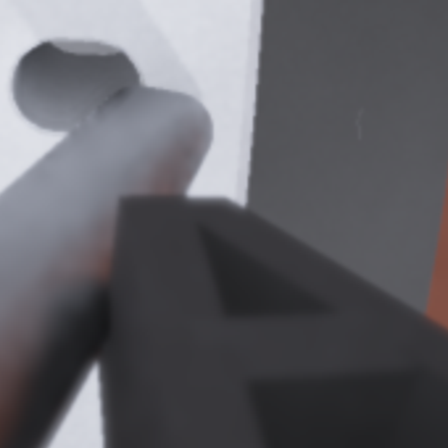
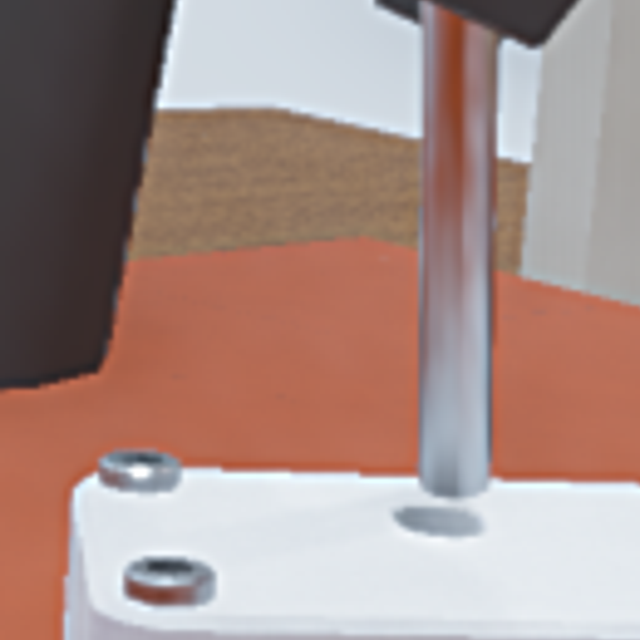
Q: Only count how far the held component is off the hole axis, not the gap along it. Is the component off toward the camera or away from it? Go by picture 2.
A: away
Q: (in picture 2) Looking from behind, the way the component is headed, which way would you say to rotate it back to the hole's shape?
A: Counterclockwise.
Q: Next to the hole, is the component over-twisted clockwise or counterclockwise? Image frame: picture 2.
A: clockwise
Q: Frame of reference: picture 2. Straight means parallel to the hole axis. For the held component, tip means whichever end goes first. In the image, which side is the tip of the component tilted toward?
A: Right
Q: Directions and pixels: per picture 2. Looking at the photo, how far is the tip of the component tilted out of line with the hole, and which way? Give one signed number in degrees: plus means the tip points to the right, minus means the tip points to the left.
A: 4°
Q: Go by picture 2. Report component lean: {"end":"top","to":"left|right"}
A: {"end":"top","to":"left"}
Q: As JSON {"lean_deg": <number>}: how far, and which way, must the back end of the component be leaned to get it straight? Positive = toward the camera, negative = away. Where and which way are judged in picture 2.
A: {"lean_deg": -10}
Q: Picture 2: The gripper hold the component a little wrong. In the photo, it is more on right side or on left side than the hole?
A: Right side
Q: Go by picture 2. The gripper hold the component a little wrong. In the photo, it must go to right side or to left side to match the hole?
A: Left side
